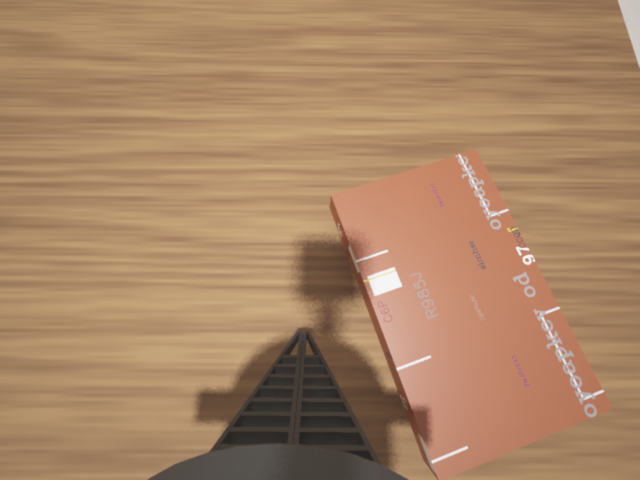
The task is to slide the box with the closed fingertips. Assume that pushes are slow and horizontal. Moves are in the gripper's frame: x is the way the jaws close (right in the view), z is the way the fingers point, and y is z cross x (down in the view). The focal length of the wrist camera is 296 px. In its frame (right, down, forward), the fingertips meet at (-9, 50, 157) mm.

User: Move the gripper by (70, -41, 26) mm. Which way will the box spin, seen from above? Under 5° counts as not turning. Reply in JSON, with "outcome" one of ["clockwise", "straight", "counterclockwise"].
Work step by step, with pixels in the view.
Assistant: The push goes from (303, 334) to (427, 246).
In the view, it goes mostly right.
The center of mass is at (451, 294).
The push's line passes above the center of mass.
Pushing right, above the center of mass, turns it clockwise.
Answer: {"outcome": "clockwise"}

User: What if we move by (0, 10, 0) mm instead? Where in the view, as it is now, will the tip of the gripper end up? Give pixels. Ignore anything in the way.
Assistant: (303, 349)

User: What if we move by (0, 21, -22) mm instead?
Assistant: (301, 399)

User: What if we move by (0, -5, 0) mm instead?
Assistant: (303, 326)

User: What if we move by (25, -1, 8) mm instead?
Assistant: (349, 325)
